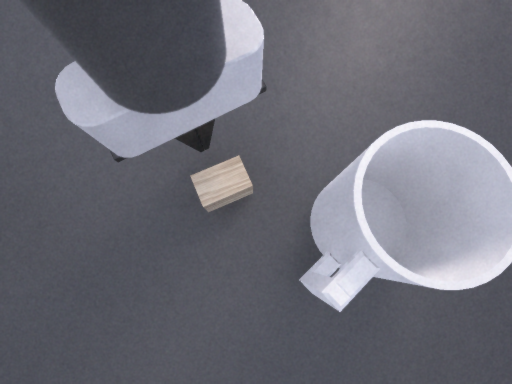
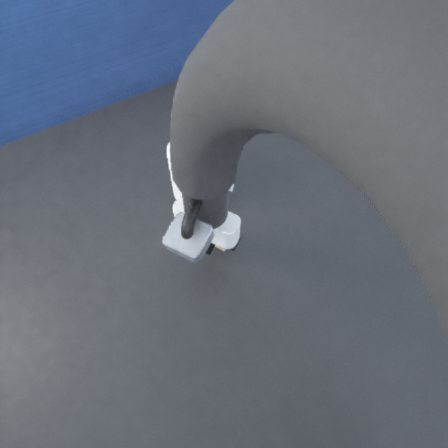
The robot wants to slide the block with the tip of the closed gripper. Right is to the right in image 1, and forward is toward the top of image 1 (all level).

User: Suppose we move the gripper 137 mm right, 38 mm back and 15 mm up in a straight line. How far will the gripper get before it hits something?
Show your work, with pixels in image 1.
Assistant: Path of the gripper's tip: [203, 147] to [390, 191]
Height above the table: 14 mm to 28 mm
After 28 mm, a finger hits the block at [233, 158].
Answer: About 28 mm
